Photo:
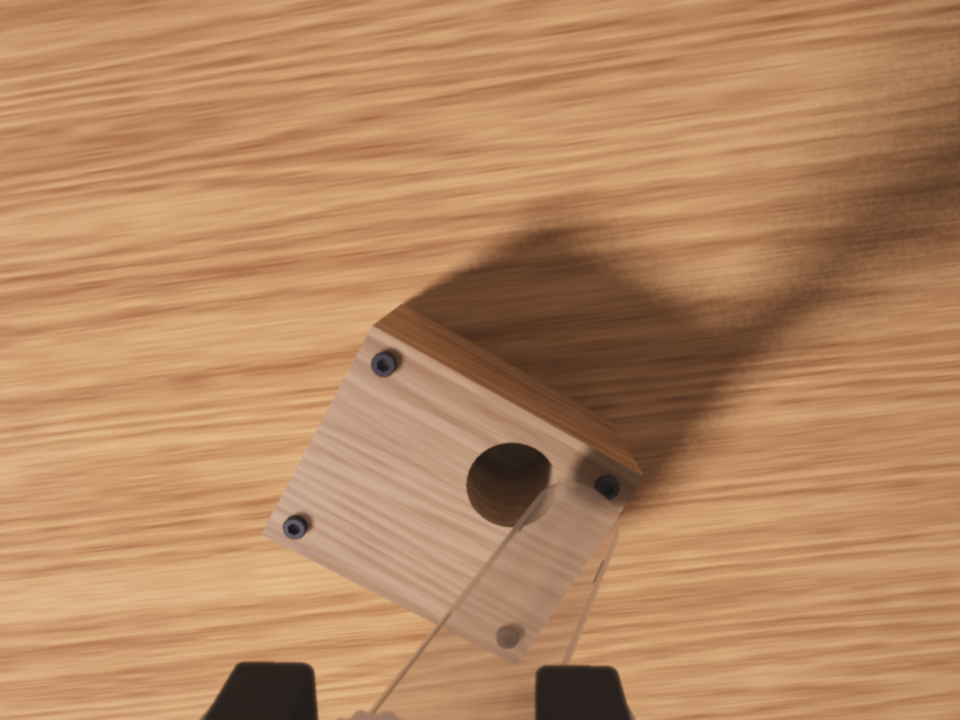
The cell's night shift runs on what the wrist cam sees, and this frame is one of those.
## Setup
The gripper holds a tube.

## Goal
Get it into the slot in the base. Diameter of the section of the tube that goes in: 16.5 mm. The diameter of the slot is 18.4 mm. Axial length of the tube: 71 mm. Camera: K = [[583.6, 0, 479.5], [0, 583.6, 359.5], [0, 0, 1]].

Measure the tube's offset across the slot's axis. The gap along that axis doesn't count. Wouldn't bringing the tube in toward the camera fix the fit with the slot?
Yes
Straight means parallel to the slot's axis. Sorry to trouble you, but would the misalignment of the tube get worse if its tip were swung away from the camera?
Yes
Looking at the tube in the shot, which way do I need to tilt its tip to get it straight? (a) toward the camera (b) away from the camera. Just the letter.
a
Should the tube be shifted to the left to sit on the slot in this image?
Yes
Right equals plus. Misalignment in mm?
11 mm
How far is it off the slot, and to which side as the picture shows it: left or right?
11 mm to the right
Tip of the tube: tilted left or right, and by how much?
Right by 21°
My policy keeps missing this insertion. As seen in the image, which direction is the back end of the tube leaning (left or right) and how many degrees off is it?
Left, 21 degrees
